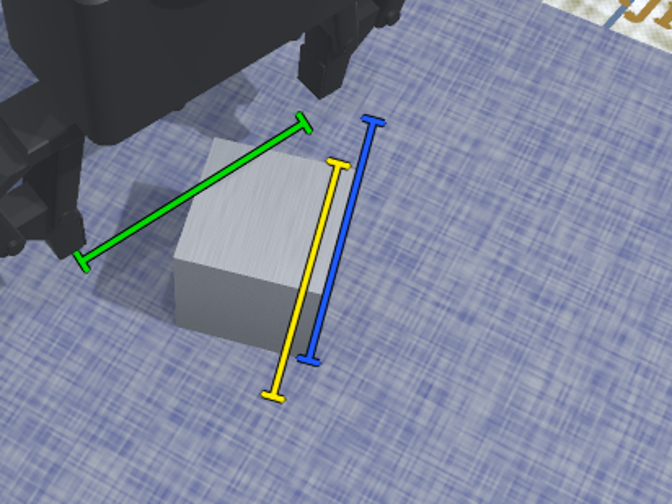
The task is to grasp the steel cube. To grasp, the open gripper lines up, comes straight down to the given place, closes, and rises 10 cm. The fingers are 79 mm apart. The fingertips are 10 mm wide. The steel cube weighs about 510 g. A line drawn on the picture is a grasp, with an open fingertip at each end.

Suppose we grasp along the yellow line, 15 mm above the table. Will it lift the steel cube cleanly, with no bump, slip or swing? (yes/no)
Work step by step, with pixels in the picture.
Open fingertips: (272, 396) and (338, 163)
Way in: clear.
The fingers overlap it by 26 mm from their tips.
Width at the pads: 40 mm
Once gripped, the pads press on it head-on.
Weight: about 510 g
Center of mass: (263, 250), 13 mm horizontally from the middle of where it's gripped
The pads can hold that.
Answer: yes
